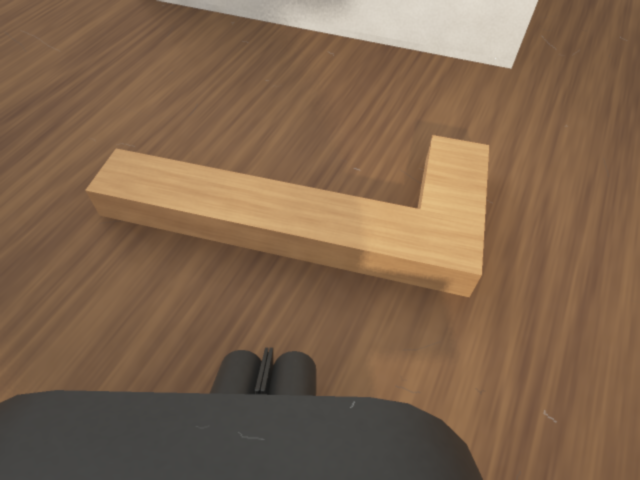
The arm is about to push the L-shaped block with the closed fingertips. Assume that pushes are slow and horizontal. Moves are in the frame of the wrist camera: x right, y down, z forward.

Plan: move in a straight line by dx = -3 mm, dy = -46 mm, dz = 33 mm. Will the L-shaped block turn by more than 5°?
Yes

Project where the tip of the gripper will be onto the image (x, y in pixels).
(271, 186)

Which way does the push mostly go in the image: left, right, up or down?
up

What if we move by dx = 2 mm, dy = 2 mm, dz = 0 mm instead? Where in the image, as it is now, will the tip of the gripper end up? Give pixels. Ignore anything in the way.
(280, 386)
